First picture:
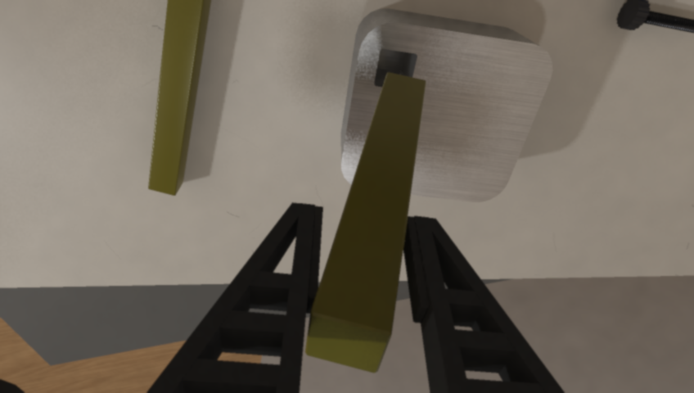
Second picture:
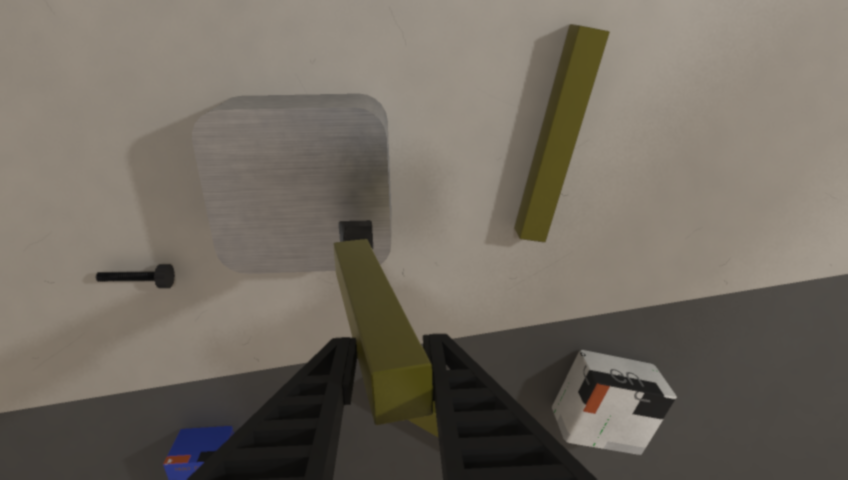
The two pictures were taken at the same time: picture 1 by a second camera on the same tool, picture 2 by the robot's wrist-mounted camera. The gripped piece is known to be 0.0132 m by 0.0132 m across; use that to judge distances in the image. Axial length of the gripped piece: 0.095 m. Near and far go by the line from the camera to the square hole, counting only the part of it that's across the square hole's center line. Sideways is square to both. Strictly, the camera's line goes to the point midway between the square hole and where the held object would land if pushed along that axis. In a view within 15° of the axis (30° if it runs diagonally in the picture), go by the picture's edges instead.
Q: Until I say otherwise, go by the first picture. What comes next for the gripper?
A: Tilt the gripped piece's rear end 14° to the right, pivoting on its leading end. Move the gripped piece 1 mm to the right and 1 mm nearer to the camera. Then guide it straight in.
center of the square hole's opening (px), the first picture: (395, 70)
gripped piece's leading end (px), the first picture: (402, 94)
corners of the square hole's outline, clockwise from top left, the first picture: (380, 48), (418, 54), (409, 90), (373, 85)
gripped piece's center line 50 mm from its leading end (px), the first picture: (382, 182)
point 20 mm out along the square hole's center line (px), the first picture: (402, 87)
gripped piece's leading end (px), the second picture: (351, 256)
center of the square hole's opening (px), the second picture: (356, 235)
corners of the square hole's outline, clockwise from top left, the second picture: (338, 221), (371, 220), (373, 250), (340, 251)
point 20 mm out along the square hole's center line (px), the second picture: (352, 257)
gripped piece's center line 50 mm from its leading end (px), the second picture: (371, 309)
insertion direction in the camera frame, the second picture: [-0.05, -0.43, 0.90]
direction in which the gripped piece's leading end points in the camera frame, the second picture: [-0.25, -0.28, 0.93]
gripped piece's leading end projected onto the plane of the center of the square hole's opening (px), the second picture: (355, 232)
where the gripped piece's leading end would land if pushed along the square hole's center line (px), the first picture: (394, 74)
